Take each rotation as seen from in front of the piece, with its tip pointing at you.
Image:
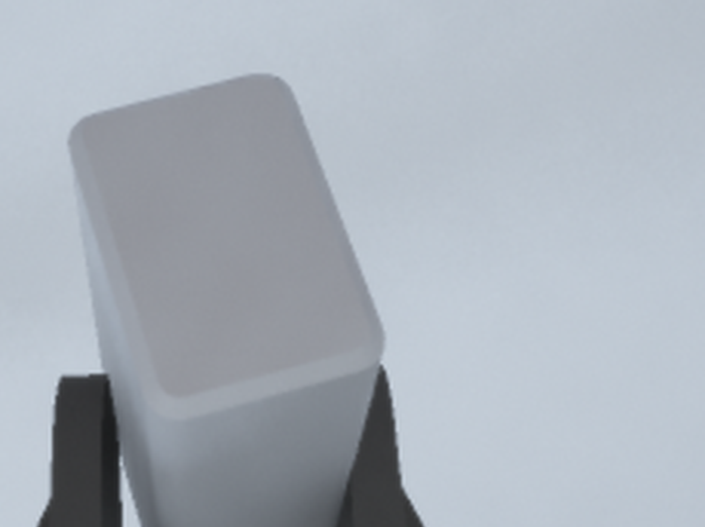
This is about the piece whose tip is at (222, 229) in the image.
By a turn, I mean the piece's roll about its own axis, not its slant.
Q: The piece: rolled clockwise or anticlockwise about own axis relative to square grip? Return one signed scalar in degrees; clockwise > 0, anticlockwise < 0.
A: -15
